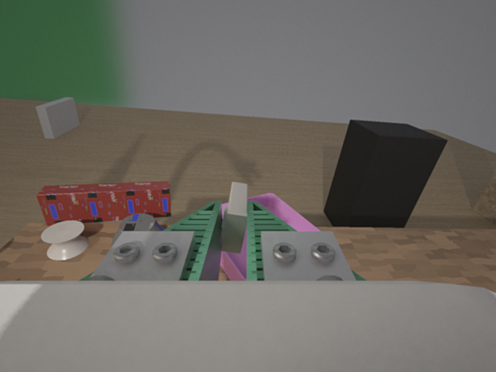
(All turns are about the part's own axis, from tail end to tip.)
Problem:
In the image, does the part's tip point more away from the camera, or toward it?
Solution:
away
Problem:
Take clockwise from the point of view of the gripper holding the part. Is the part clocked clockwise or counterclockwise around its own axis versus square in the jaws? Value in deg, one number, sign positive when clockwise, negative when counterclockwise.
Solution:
10
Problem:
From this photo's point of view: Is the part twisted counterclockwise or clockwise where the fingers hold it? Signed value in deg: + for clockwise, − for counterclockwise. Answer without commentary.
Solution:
10
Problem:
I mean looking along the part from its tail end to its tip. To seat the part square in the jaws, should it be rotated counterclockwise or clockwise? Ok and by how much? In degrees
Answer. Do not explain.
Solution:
10 degrees counterclockwise
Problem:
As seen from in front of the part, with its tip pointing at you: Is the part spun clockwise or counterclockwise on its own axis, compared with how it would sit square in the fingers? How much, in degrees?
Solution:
10 degrees counterclockwise
